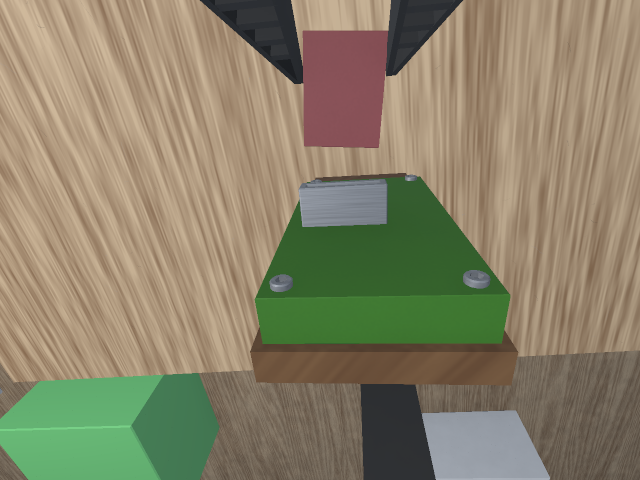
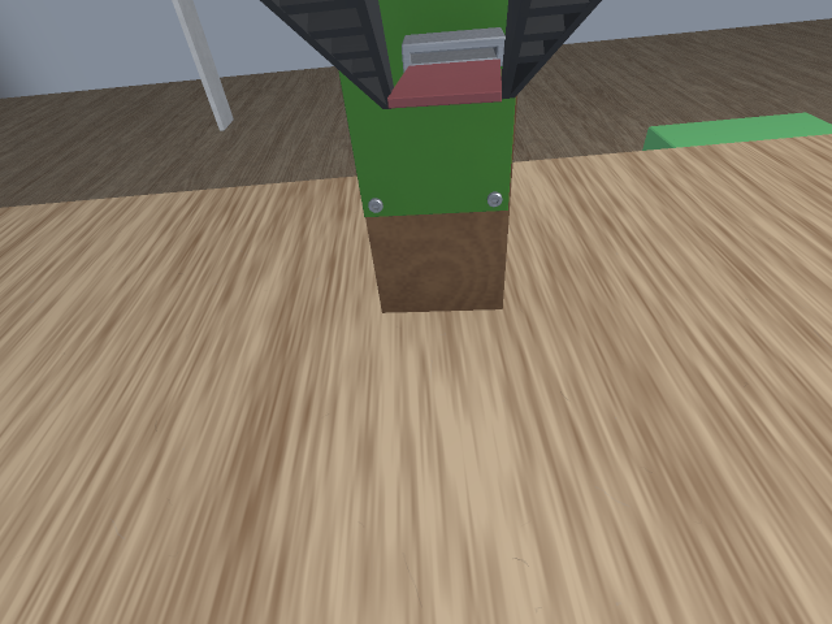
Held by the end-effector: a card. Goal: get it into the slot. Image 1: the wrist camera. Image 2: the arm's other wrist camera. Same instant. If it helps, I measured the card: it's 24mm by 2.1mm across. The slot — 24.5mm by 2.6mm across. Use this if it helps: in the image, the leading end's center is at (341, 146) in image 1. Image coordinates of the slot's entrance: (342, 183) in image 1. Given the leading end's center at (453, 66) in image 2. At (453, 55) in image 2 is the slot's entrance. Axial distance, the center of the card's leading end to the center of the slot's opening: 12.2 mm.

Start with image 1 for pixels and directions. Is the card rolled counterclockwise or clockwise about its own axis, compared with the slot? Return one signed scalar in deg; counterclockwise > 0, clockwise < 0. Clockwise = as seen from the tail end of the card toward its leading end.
1
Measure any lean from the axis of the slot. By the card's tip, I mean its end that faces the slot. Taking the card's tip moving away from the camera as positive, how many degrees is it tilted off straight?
2°
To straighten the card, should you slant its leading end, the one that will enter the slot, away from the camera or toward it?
toward
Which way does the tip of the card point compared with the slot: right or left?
Left
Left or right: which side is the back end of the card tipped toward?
Right
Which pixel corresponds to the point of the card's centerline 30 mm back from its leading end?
(345, 39)
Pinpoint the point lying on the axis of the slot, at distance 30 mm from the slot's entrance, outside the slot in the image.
(337, 86)
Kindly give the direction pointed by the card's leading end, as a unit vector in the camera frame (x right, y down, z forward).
[-0.01, 0.89, 0.45]
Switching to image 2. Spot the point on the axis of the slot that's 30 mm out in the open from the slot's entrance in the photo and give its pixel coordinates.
(456, 85)
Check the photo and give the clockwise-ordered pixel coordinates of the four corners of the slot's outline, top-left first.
(410, 54), (497, 47), (496, 57), (411, 64)
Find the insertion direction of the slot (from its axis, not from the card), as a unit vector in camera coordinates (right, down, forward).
[0.04, -0.67, 0.74]
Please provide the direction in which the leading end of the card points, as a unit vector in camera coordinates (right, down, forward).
[0.13, -0.64, 0.76]
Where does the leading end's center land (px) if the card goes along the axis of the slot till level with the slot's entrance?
(453, 55)
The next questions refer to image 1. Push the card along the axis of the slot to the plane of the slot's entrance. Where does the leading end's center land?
(342, 183)
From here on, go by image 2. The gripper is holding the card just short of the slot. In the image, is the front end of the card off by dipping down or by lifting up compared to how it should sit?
down
